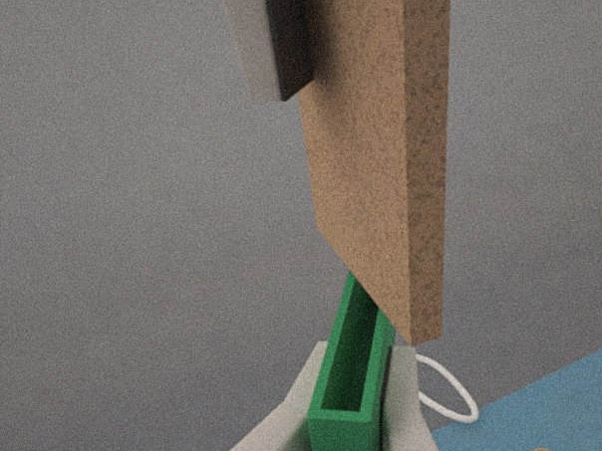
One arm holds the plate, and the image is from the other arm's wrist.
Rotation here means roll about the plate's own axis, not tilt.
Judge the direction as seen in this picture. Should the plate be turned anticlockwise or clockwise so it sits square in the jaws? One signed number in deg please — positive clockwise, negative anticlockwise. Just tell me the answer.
+30

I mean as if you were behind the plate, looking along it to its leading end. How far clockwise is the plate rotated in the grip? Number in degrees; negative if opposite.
-30
